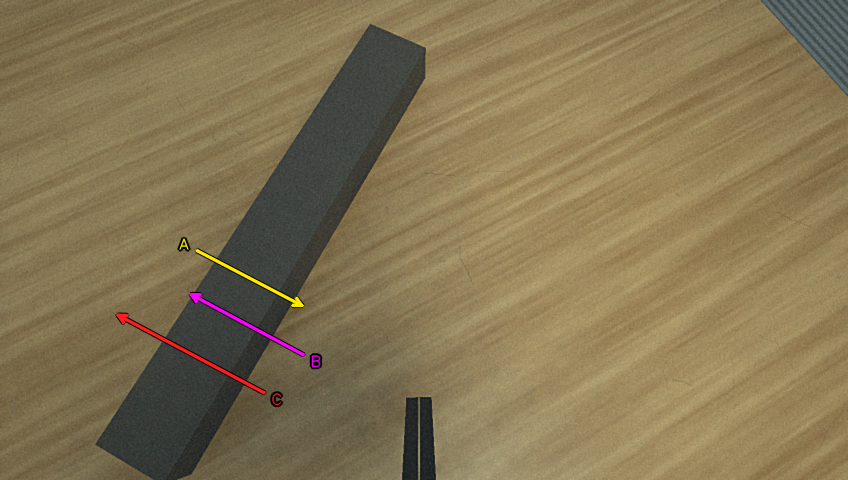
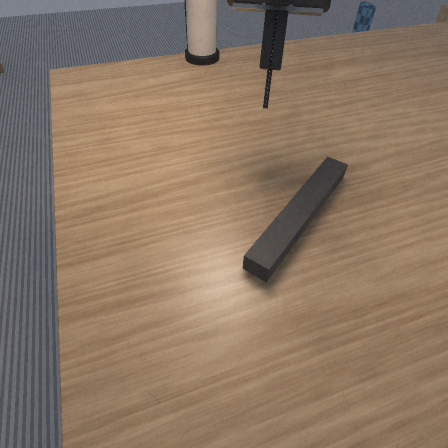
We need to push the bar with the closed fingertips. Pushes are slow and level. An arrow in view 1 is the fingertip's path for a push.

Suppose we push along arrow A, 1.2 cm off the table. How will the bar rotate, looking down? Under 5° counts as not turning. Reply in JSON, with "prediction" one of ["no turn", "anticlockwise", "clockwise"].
{"prediction": "anticlockwise"}

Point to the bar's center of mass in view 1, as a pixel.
(288, 229)
